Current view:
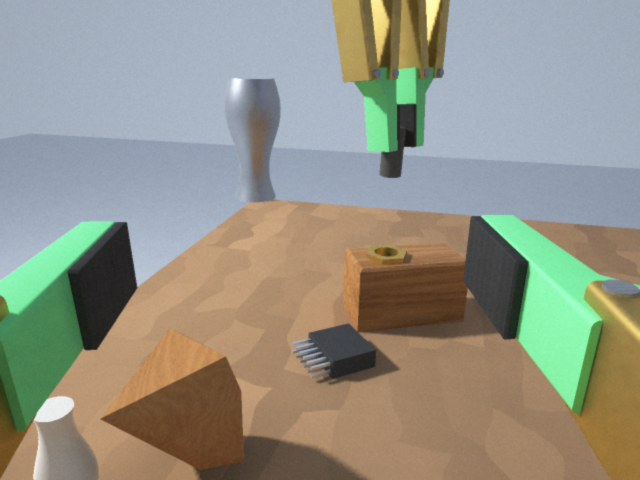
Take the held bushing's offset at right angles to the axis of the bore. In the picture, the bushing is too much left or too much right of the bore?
Too much left
